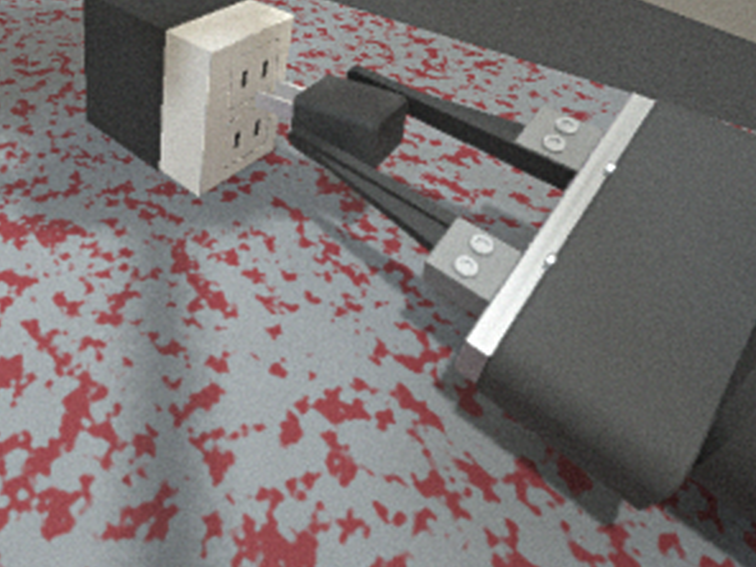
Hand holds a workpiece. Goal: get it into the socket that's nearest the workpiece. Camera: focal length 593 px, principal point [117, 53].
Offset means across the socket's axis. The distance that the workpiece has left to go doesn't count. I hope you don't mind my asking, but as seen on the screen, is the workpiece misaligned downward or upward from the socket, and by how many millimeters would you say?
Downward, 4.6 mm
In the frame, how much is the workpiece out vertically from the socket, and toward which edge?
4.6 mm, toward the bottom edge
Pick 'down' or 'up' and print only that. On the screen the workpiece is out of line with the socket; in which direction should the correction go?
up
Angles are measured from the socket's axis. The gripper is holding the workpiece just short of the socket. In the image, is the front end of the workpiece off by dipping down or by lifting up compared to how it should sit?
down
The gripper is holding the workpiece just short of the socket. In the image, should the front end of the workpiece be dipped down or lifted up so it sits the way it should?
up
